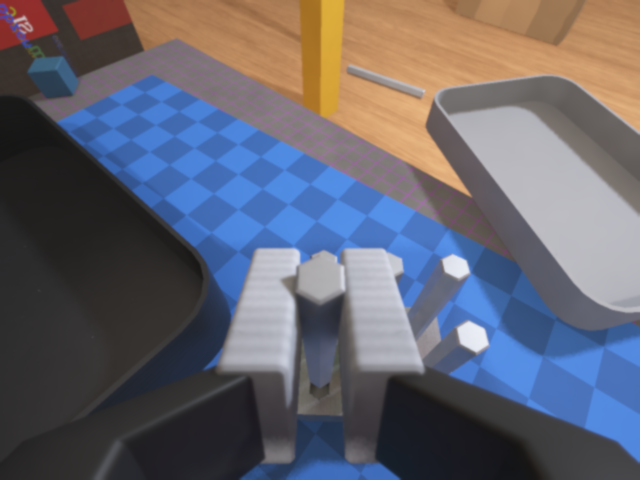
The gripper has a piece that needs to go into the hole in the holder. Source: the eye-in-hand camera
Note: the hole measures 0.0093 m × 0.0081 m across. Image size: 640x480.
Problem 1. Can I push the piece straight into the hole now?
Yes. It's lined up and straight, so slide it straight in.
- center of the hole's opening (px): x=319, y=387
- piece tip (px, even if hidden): x=320, y=375
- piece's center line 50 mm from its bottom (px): x=319, y=335
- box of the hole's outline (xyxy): [309, 376, 328, 398]
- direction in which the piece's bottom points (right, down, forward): [0.00, 0.54, 0.84]
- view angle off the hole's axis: 10 degrees
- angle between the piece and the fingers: 63 degrees
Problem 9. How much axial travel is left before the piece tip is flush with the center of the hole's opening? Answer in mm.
Unclear when looking along the axis: about 10 to 26 mm. A look from the side would help.
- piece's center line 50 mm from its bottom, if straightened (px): x=321, y=328
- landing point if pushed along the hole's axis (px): x=319, y=387
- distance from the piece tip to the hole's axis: 0.0 mm
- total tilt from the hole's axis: 2 degrees
